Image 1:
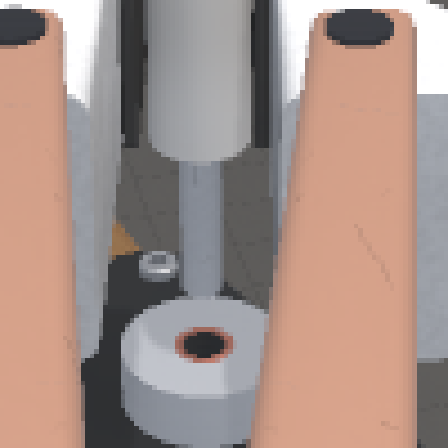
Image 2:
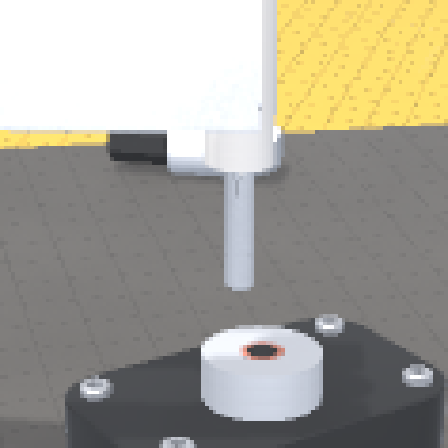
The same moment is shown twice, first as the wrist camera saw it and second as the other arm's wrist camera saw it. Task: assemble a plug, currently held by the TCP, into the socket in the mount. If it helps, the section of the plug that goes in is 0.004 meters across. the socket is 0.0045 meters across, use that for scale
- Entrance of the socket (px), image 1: (204, 344)
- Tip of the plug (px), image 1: (201, 290)
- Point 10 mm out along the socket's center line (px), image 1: (203, 266)
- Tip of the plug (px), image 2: (239, 287)
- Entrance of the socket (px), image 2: (262, 351)
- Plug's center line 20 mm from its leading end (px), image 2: (239, 146)
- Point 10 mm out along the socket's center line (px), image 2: (263, 284)
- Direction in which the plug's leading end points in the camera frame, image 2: [-0.04, 0.87, 0.49]
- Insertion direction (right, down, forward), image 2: [-0.04, 0.87, 0.49]
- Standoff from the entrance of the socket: 0.0095 m
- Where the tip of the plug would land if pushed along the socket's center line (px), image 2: (238, 350)
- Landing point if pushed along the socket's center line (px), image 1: (202, 364)
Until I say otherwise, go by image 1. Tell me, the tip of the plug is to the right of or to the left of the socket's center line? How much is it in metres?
Left, 0.0002 m
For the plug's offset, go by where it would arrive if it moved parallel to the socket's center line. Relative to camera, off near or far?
Near
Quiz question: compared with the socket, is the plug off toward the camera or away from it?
Toward it
